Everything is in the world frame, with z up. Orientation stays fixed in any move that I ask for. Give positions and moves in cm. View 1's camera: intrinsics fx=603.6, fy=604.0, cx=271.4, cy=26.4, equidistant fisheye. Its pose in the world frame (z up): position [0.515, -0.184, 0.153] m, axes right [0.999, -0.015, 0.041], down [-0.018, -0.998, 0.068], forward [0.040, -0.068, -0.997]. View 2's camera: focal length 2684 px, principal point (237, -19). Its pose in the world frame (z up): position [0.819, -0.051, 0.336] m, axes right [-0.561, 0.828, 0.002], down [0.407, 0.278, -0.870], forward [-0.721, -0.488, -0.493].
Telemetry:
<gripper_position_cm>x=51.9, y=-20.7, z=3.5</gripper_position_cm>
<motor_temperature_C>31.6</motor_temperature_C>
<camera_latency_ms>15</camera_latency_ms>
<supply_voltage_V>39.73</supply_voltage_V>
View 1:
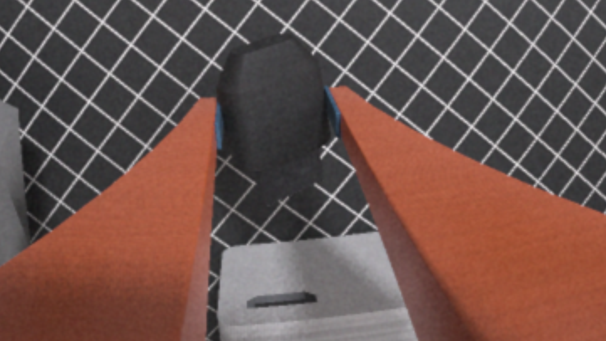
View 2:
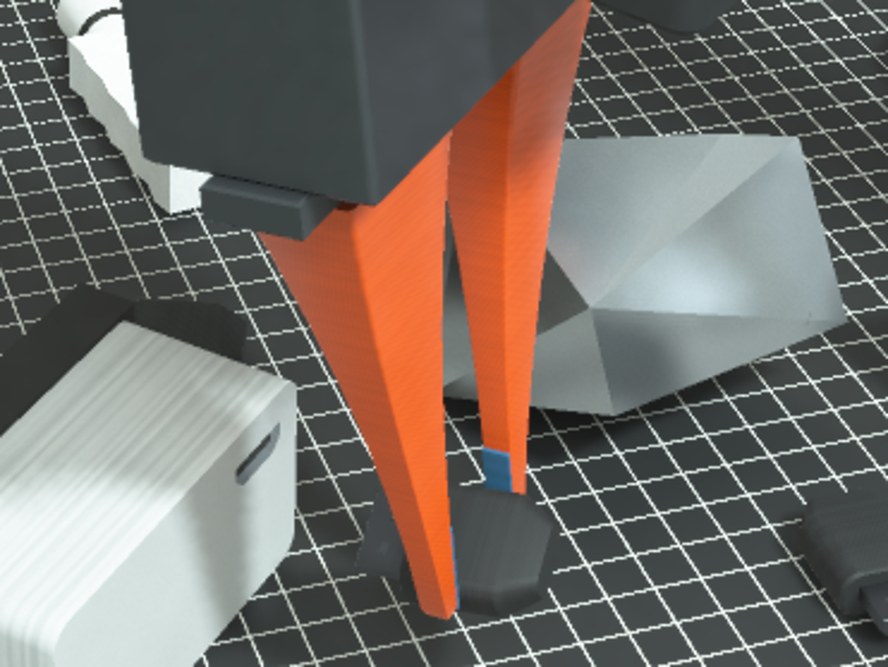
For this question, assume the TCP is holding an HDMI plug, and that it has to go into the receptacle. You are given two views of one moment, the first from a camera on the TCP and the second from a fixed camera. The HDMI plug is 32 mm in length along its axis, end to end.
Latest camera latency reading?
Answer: 15 ms
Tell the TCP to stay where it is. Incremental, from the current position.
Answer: x=0.0, y=0.0, z=0.0
